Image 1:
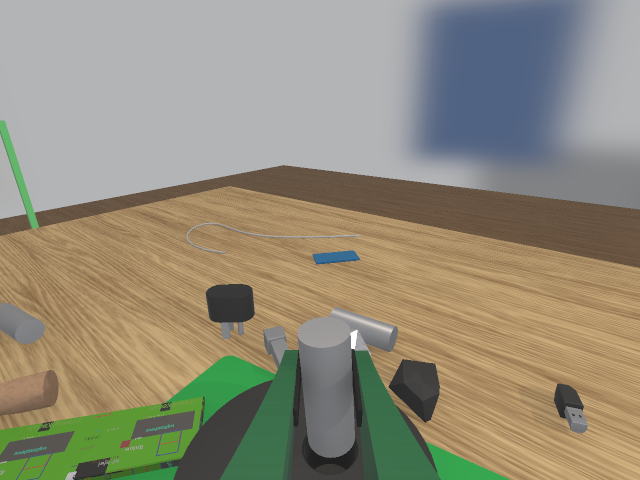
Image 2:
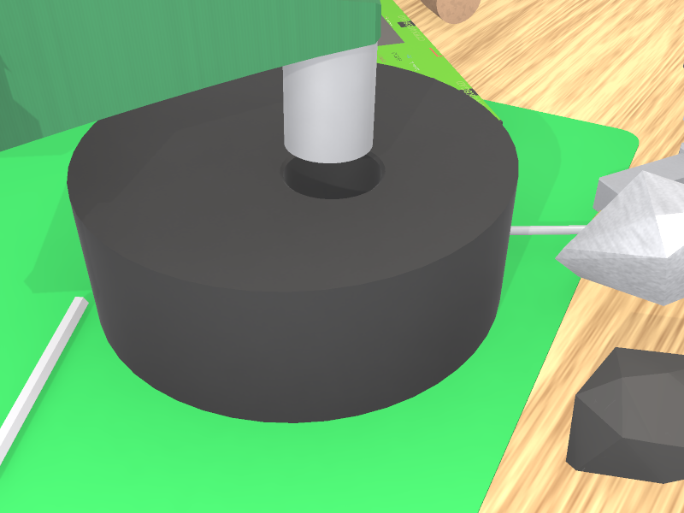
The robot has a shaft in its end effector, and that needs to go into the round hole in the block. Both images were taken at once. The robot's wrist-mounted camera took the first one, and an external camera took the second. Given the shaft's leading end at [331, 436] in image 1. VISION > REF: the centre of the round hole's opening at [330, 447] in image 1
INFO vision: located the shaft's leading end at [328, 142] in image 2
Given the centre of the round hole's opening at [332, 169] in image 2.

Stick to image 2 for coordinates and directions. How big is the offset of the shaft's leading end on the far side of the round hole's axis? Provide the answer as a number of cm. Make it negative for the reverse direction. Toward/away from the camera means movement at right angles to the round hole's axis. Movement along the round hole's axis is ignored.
-0.1
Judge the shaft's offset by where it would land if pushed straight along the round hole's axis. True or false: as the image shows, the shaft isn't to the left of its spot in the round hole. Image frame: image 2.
False
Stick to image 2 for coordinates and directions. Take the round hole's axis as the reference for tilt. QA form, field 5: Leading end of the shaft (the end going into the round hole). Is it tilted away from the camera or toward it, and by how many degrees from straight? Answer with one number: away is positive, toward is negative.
-3°
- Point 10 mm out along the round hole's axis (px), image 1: [329, 431]
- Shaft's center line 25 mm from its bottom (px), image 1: [328, 391]
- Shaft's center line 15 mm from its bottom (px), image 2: [329, 82]
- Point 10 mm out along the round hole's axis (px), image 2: [332, 133]
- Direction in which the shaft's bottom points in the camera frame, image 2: [-0.02, 0.82, 0.57]
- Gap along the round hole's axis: 0.8 cm
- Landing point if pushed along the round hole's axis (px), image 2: [328, 171]
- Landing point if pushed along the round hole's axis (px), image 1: [331, 449]
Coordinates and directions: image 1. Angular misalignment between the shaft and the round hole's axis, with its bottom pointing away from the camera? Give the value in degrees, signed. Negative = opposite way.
-2
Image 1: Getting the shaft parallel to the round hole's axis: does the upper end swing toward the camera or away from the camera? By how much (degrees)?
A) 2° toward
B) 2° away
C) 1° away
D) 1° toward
A
